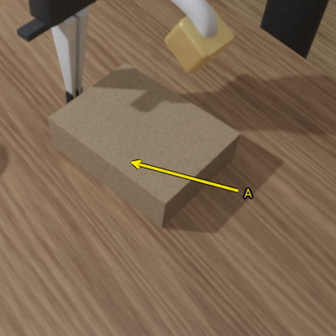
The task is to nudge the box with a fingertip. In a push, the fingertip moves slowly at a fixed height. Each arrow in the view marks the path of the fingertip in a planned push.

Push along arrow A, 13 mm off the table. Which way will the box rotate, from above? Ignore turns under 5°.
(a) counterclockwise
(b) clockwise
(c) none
b
